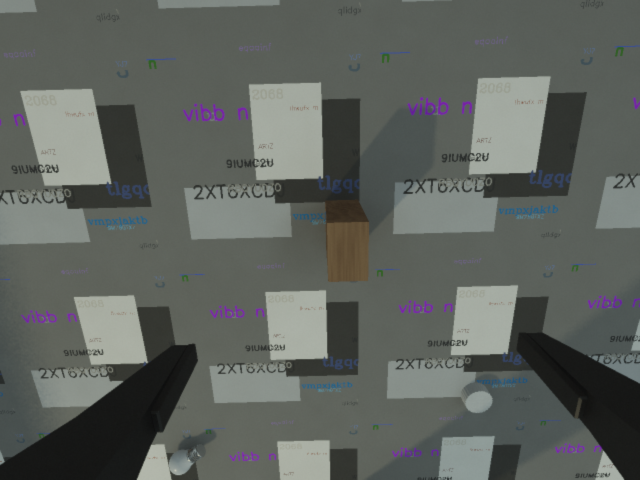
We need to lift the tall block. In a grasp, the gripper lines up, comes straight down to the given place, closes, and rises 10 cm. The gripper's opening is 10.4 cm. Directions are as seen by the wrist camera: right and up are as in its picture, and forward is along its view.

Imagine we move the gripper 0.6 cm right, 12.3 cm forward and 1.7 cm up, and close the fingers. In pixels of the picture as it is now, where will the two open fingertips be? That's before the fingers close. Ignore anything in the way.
(267, 268) and (426, 263)

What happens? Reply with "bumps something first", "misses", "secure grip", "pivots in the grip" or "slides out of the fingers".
secure grip

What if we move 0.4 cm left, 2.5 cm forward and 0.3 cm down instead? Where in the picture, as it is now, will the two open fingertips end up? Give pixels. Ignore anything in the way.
(209, 339) and (473, 330)

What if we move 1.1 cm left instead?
(162, 351) and (481, 340)

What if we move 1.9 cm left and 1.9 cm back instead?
(106, 372) and (484, 359)

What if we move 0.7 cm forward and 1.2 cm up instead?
(203, 312) and (505, 301)

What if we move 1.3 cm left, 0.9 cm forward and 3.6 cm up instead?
(169, 240) and (466, 229)

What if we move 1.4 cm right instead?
(240, 351) and (560, 340)

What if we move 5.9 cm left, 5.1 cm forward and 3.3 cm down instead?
(106, 388) and (330, 381)
